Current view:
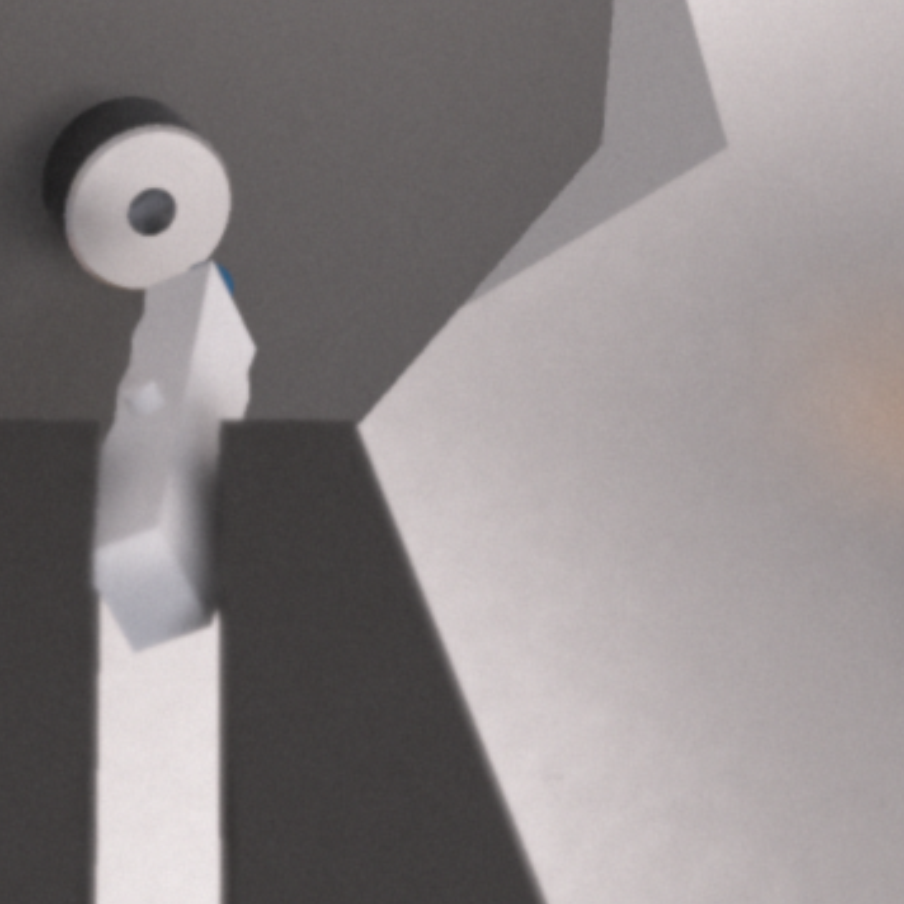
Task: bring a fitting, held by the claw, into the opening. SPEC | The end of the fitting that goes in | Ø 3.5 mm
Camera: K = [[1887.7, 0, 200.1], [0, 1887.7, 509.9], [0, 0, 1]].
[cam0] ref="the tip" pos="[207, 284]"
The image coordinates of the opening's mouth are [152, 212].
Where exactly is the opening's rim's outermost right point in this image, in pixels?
[176, 208]

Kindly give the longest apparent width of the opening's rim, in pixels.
52 px

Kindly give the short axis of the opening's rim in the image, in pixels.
46 px

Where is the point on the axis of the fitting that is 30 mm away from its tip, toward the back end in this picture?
[164, 497]

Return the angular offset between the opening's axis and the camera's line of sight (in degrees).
29°

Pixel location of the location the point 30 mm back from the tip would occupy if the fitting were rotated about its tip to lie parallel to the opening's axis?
[388, 498]

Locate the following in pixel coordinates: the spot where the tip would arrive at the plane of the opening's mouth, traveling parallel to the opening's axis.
[160, 228]

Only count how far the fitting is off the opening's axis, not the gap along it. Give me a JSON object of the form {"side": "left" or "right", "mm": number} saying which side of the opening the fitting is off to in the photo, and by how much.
{"side": "right", "mm": 1}

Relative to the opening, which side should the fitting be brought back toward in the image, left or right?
Left

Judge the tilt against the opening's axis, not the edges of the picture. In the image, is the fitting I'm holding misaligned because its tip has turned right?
Yes

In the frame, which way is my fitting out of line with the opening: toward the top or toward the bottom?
bottom

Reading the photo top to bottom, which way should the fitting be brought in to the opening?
Toward the top
